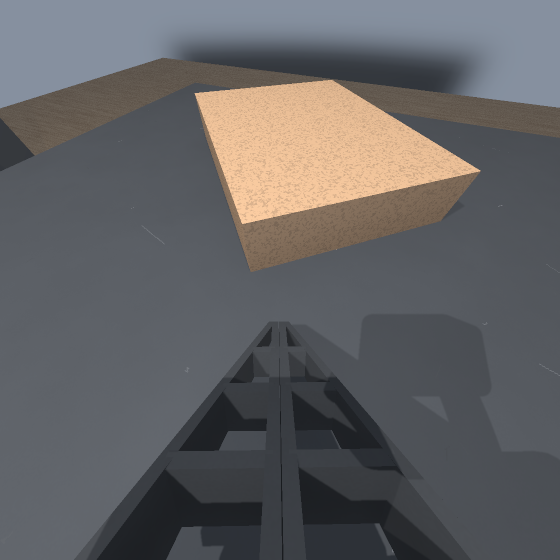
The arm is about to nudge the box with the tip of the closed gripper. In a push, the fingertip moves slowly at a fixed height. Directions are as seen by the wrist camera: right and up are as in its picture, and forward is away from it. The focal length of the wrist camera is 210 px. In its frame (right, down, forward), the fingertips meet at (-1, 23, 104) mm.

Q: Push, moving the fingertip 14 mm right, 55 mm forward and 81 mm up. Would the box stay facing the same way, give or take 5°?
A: Yes

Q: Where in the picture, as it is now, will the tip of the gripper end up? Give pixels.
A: (297, 203)

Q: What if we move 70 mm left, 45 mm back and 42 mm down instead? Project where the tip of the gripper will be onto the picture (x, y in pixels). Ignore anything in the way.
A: (27, 512)

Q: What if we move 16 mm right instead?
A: (311, 328)

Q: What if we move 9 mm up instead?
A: (278, 309)

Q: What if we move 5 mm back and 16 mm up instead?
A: (278, 294)

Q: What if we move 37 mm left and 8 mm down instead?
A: (204, 344)
